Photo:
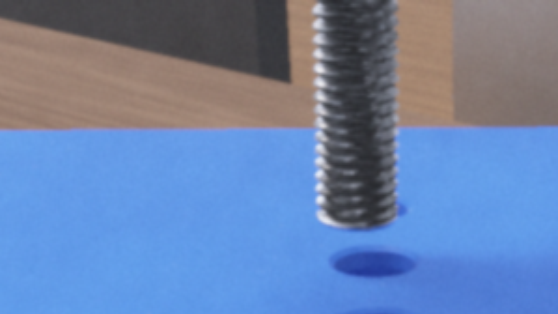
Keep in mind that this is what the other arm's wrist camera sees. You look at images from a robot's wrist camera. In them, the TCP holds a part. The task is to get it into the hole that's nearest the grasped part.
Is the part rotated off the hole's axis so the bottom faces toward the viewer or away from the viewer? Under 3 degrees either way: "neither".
neither
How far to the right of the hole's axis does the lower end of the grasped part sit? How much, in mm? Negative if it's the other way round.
-2.3
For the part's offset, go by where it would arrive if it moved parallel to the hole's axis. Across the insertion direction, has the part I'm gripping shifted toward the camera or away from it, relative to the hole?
It has shifted toward the camera.
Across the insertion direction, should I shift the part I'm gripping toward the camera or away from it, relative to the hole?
I should shift it away from the camera.
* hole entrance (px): (374, 260)
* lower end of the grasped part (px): (357, 218)
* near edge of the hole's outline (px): (375, 275)
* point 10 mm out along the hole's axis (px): (372, 195)
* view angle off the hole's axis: 69.5 degrees
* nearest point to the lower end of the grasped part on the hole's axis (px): (373, 213)
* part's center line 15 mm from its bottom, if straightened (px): (354, 116)
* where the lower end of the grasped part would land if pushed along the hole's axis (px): (359, 266)
